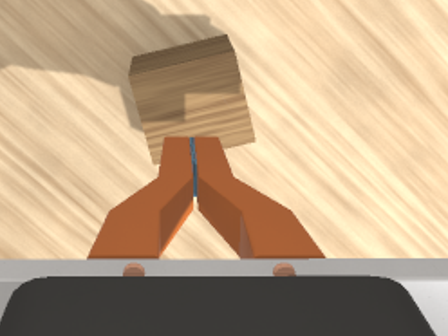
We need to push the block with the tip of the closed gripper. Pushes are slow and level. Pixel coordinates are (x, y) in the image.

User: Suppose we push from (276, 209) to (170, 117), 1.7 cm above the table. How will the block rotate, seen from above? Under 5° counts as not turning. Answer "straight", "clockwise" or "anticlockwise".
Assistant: clockwise
